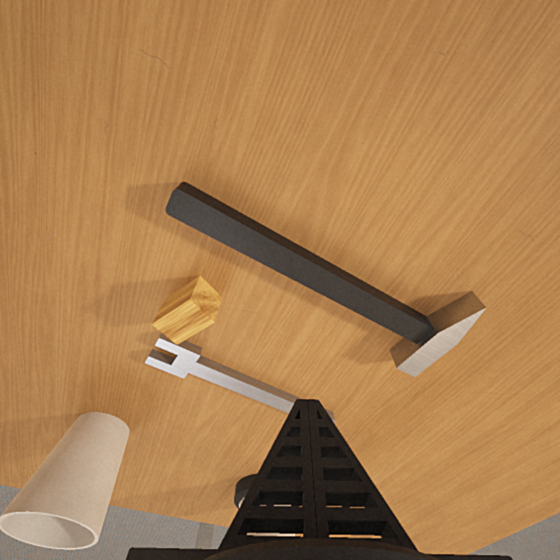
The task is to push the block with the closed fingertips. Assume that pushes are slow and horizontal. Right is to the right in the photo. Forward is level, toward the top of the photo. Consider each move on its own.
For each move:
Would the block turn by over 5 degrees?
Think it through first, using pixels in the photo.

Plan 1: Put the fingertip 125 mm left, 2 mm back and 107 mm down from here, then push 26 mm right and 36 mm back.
Center of mass: (188, 309)
Path: (123, 271) to (169, 311)
Looking along the push, its line passes 12 mm right of the center of mass.
Pushing on the right turns it counterclockwise.
Answer: Yes

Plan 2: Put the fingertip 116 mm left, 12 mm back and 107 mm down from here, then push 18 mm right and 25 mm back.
Center of mass: (188, 309)
Path: (140, 282) to (171, 309)
Looking along the push, its line passes 11 mm right of the center of mass.
Pushing on the right turns it counterclockwise.
Answer: Yes

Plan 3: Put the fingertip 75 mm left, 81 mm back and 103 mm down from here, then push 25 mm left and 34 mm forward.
Center of mass: (188, 309)
Path: (206, 354) to (169, 323)
Looking along the push, its line passes 18 mm left of the center of mass.
Pushing on the left turns it clockwise.
Answer: Yes

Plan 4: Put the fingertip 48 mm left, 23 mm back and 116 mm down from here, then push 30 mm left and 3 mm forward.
Center of mass: (188, 309)
Path: (234, 289) to (196, 285)
Looking along the push, its line passes 18 mm right of the center of mass.
Pushing on the right turns it counterclockwise.
Answer: Yes

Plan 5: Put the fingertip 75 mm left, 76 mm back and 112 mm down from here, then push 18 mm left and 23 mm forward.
Center of mass: (188, 309)
Path: (207, 342) to (181, 322)
Looking along the push, its line passes 17 mm left of the center of mass.
Pushing on the left turns it clockwise.
Answer: Yes

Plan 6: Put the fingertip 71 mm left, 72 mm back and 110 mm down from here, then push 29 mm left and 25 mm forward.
Center of mass: (188, 309)
Path: (211, 340) to (171, 317)
Looking along the push, its line passes 18 mm left of the center of mass.
Pushing on the left turns it clockwise.
Answer: Yes

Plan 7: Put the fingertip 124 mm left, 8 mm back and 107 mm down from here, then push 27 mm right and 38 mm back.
Center of mass: (188, 309)
Path: (126, 279) to (174, 319)
Looking along the push, its line passes 16 mm right of the center of mass.
Pushing on the right turns it counterclockwise.
Answer: Yes

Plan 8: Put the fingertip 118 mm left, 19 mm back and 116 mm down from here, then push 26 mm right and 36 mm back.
Center of mass: (188, 309)
Path: (143, 284) to (184, 320)
Looking along the push, its line passes 17 mm right of the center of mass.
Pushing on the right turns it counterclockwise.
Answer: Yes
